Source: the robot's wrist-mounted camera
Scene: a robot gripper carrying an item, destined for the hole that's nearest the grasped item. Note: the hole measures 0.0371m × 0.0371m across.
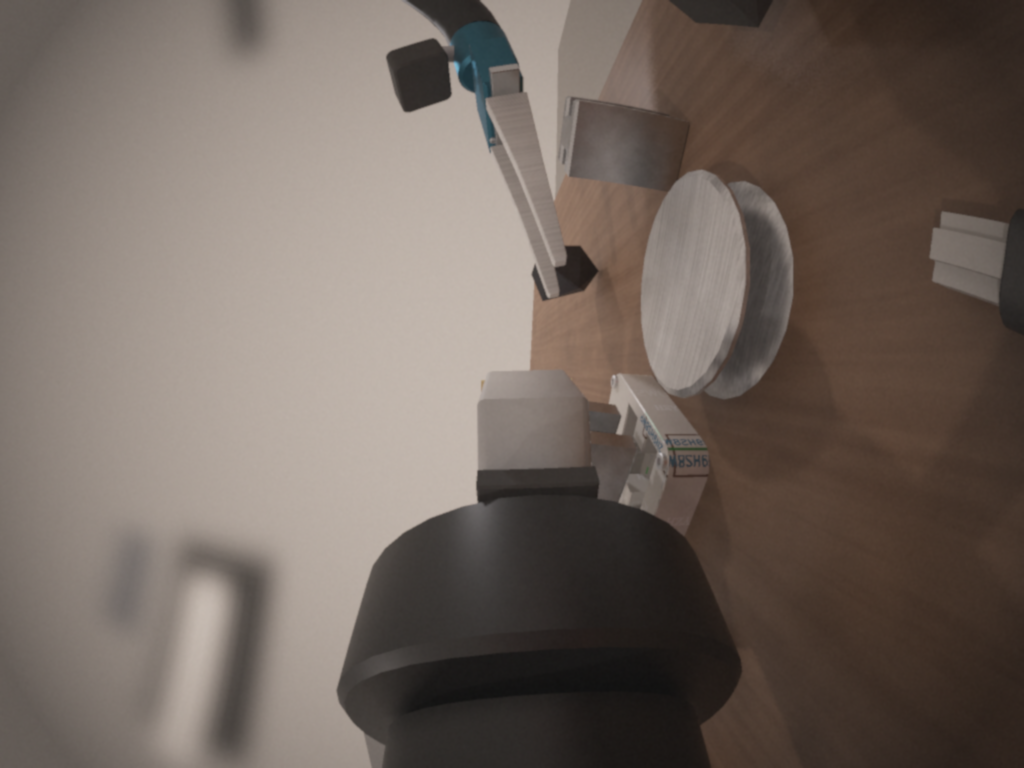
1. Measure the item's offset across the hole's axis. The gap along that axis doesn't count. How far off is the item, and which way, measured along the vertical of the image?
1.6 mm toward the top

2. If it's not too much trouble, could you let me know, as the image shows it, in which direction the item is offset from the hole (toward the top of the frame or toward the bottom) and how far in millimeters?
Toward the top of the frame, 1.6 mm

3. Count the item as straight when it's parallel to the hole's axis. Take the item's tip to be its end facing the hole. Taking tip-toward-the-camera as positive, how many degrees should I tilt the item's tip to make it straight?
2 degrees

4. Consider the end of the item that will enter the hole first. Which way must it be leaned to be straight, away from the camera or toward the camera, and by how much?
Toward the camera, 2°

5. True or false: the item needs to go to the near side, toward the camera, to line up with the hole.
False

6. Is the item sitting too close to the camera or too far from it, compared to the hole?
Too close

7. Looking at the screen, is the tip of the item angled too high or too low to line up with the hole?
Too low
